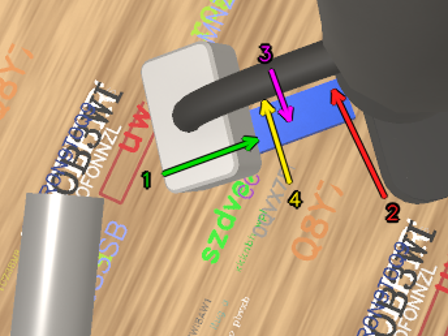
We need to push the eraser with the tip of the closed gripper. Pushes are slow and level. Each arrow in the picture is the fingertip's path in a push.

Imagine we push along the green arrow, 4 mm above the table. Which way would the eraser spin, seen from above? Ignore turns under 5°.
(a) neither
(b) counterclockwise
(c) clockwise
a
